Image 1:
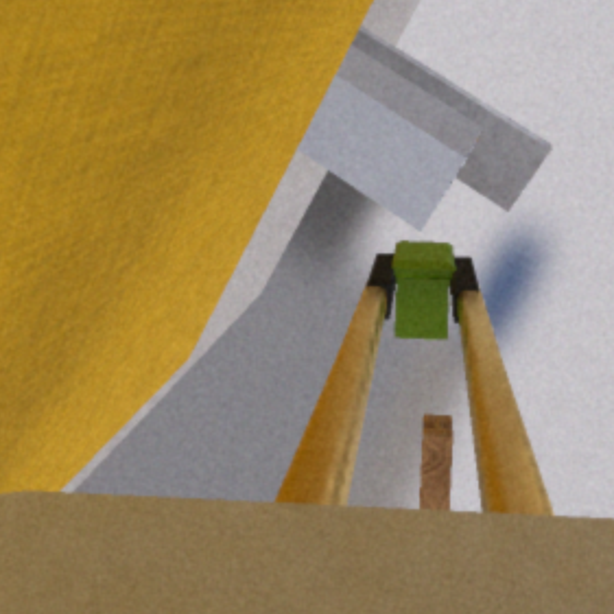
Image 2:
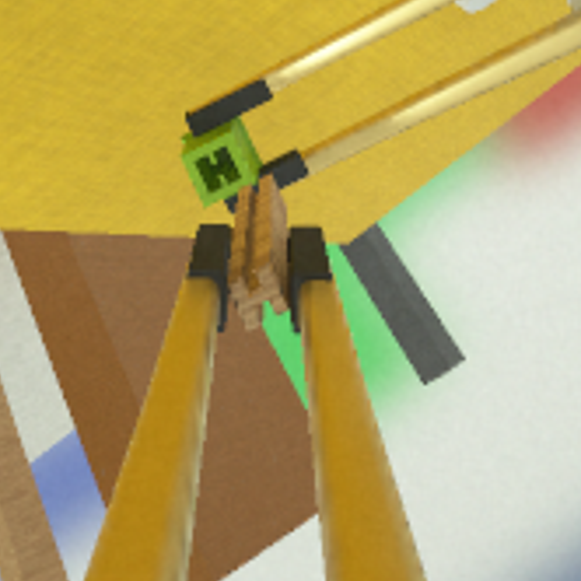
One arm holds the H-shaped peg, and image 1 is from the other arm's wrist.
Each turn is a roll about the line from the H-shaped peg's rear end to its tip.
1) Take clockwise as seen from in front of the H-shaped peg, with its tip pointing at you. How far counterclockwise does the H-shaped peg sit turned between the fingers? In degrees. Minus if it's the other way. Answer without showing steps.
-27

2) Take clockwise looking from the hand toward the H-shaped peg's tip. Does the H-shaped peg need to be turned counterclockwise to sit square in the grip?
No

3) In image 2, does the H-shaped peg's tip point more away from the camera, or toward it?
Away

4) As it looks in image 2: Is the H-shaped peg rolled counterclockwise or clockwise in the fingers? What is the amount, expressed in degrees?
Counterclockwise, 27°
